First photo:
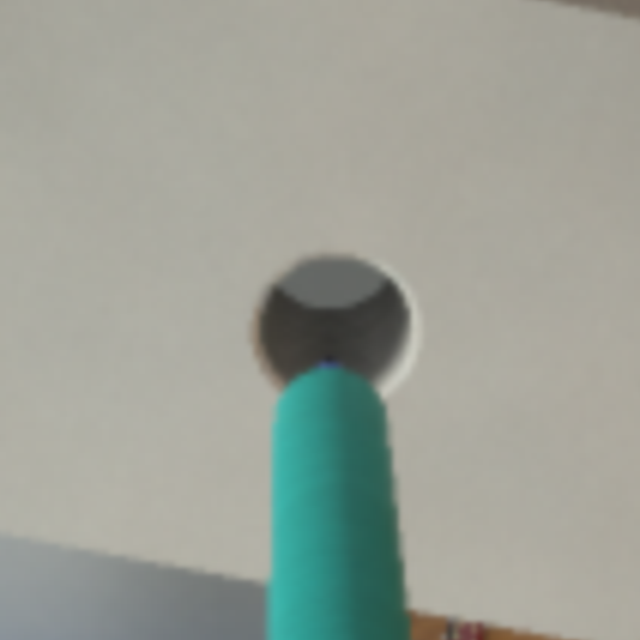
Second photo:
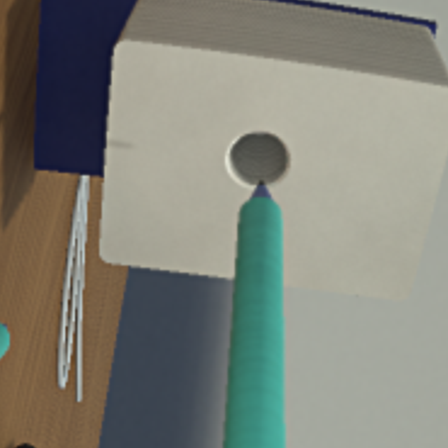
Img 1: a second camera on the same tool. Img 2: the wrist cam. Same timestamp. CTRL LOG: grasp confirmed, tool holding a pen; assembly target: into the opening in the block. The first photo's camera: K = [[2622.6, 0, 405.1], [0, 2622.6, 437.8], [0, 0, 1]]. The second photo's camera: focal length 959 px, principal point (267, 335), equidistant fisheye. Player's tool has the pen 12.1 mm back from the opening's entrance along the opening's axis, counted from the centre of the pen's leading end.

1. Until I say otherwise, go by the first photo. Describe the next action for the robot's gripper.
It's lined up and straight, so guide it straight in.
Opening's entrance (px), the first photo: (336, 331)
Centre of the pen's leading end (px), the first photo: (328, 362)
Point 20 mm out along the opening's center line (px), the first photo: (339, 391)
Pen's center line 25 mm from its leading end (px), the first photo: (331, 445)
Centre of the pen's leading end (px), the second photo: (261, 182)
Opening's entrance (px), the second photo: (258, 160)
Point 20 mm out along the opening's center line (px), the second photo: (256, 194)
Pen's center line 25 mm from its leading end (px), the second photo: (260, 229)
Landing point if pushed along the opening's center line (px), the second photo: (262, 162)
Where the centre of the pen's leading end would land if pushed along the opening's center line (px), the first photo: (326, 327)
